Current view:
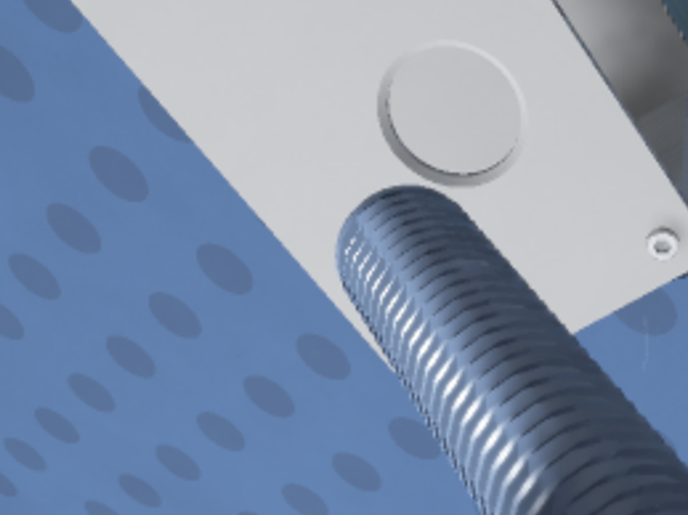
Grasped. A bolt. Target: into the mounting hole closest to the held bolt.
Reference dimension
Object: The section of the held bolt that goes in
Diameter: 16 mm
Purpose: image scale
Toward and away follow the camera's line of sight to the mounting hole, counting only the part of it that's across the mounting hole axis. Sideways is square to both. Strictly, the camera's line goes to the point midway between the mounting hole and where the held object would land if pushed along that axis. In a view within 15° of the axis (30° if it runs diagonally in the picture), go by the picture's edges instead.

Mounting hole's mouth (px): (452, 116)
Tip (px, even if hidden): (404, 251)
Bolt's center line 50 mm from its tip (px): (574, 482)
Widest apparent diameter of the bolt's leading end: 133 px
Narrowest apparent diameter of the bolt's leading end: 123 px
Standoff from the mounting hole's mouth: 36.1 mm
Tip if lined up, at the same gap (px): (399, 248)
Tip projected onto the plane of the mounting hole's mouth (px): (456, 119)
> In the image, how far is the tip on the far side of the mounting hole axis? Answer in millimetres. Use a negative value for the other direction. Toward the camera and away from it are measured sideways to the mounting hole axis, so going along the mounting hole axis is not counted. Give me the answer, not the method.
0.2
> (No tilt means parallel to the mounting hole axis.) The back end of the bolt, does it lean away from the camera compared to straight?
No
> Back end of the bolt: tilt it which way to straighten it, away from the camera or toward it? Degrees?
Away from the camera, 16°
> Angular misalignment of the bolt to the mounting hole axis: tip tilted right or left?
Left
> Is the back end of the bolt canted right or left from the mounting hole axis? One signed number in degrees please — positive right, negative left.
23
